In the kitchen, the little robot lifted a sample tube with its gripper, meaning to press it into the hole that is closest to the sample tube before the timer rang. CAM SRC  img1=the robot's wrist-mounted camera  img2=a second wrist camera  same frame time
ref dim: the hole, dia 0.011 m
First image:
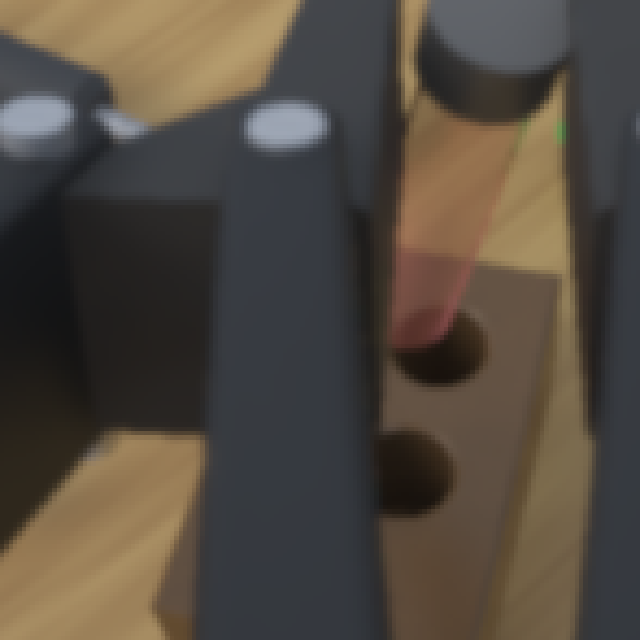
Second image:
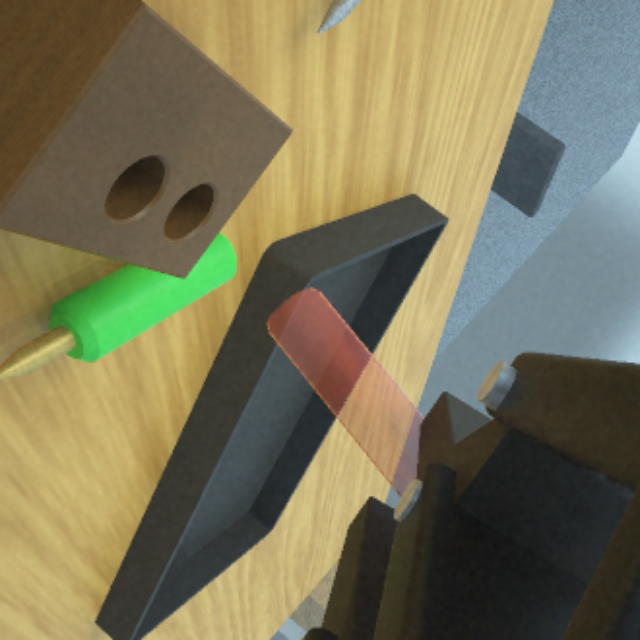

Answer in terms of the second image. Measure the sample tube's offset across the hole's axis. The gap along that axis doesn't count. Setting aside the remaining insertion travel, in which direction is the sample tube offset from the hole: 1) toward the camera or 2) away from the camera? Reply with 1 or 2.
2

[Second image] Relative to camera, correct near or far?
Near

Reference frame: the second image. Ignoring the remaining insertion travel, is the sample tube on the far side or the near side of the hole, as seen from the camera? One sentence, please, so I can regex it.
It is on the far side.

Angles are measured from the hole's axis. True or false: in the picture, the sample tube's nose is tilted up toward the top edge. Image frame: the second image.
True

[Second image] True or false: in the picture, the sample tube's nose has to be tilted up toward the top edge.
False
